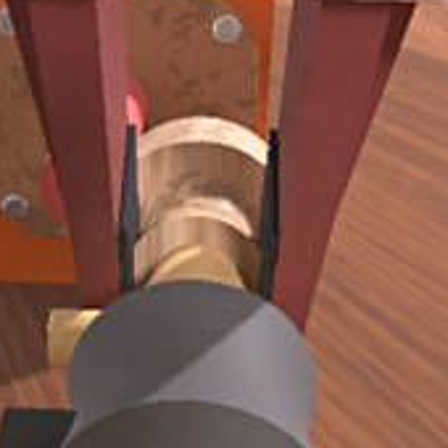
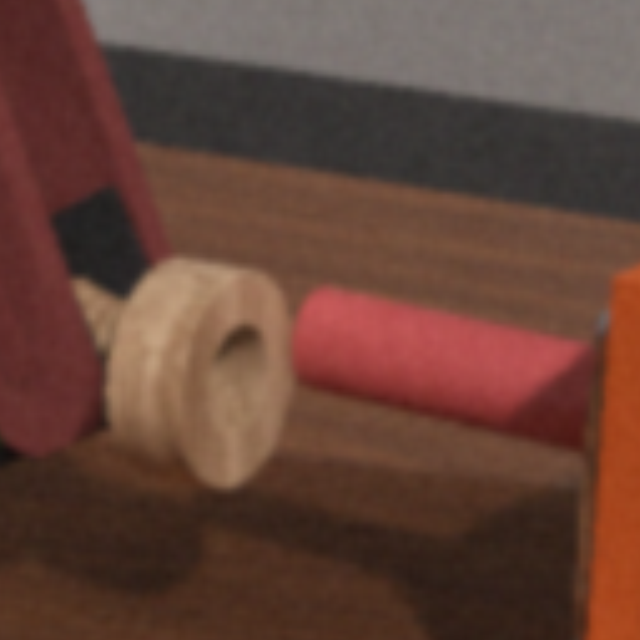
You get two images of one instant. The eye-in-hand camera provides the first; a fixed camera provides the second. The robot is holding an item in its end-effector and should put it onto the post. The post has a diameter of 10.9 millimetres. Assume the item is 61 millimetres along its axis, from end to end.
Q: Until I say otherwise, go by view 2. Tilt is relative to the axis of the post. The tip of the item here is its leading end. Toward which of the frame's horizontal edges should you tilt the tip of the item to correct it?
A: Toward the bottom edge

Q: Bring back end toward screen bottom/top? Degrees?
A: Toward screen top, 2.5°

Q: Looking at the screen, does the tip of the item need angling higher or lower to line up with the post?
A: Lower

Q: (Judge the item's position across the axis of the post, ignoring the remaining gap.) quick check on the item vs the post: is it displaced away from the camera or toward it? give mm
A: toward the camera, 13 mm

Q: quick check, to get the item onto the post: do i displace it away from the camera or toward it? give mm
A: away from the camera, 13 mm

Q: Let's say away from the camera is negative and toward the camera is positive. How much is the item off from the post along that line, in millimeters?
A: +13 mm

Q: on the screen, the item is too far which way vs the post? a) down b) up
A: a

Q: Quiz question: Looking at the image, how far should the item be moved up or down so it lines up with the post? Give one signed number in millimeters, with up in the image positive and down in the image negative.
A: +6 mm

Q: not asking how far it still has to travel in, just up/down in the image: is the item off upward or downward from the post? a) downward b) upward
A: a
